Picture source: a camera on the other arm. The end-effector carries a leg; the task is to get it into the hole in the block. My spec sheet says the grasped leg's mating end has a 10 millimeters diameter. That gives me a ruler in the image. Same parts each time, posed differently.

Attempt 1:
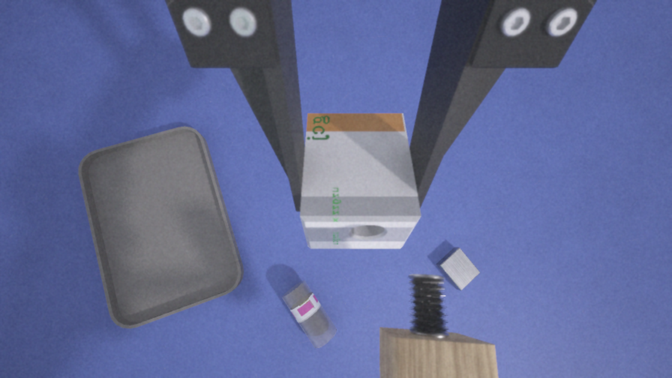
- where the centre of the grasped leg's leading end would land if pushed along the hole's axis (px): [416, 219]
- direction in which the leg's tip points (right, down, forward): [0.07, -0.93, 0.36]
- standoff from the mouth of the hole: 16.7 mm

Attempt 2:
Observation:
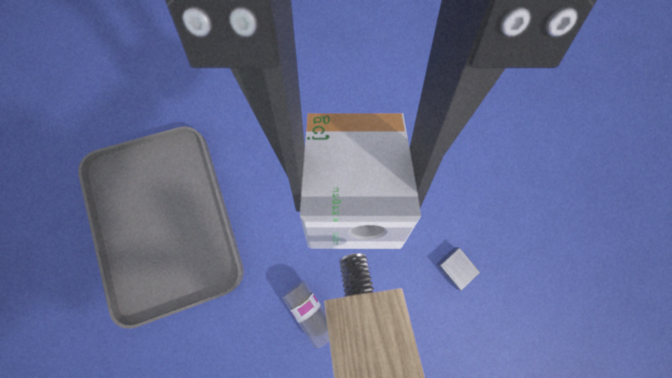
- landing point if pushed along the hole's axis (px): [352, 238]
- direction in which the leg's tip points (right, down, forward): [-0.15, -0.82, 0.55]
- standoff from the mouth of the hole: 7.1 mm

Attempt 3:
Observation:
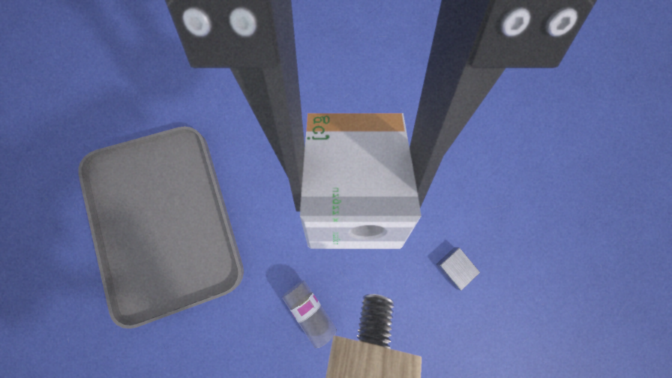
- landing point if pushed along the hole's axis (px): [373, 237]
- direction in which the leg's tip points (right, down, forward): [0.21, -0.79, 0.58]
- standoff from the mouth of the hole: 20.3 mm

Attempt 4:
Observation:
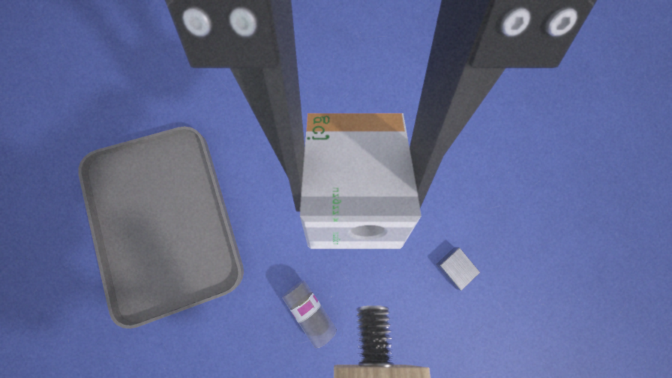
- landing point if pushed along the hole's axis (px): [367, 232]
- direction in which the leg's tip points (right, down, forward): [0.00, -0.86, 0.52]
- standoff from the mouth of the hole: 23.4 mm
